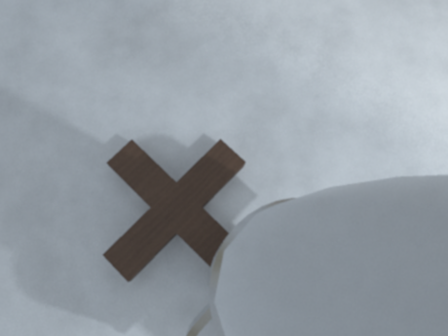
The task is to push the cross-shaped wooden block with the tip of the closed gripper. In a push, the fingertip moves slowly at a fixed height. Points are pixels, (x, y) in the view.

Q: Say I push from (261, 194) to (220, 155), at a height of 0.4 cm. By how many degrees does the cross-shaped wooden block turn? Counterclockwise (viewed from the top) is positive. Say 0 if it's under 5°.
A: 22
